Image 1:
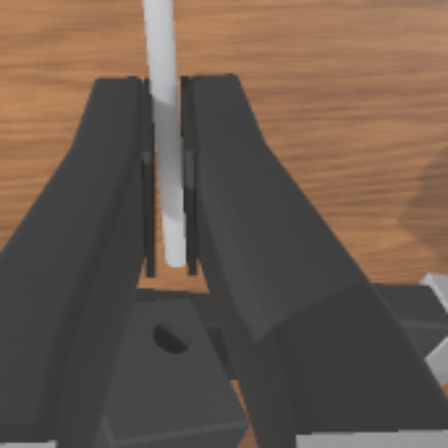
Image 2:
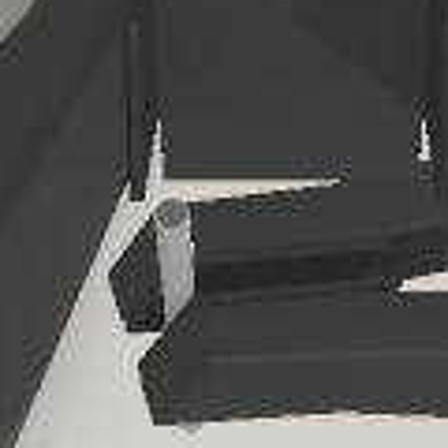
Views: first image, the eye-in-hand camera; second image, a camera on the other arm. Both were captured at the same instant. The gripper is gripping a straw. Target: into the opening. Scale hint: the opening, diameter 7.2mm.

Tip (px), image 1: (177,258)
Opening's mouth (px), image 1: (171,337)
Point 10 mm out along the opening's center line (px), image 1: (189,302)
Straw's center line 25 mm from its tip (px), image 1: (170,167)
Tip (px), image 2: (171,213)
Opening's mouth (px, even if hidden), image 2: (246,138)
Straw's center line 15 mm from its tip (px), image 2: (176,263)
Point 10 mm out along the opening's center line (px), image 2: (247,201)
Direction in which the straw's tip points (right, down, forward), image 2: [0.02, -0.55, -0.83]
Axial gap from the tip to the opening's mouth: 11.1 mm
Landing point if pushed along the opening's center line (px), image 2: (167,143)
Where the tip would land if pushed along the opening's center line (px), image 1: (158,297)
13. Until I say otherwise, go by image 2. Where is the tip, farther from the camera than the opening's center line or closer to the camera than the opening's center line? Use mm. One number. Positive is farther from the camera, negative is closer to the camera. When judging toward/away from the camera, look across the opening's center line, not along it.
-0.3
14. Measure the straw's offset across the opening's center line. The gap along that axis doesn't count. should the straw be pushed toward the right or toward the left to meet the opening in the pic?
toward the right
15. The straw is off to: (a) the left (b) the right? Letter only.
a
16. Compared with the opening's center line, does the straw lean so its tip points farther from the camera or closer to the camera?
Closer
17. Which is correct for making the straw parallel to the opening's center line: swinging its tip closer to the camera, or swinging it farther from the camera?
Farther
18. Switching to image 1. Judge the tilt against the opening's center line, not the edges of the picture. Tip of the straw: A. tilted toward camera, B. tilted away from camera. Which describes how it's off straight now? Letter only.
B
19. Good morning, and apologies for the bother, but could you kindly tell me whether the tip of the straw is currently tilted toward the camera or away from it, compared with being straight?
Away
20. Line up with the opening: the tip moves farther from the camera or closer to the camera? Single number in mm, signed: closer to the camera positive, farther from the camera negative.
7.4
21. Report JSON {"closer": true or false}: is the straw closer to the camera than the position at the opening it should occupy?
{"closer": false}
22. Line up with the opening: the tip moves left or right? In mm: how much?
5.3 mm right
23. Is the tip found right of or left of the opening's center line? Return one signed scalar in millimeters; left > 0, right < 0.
5.3
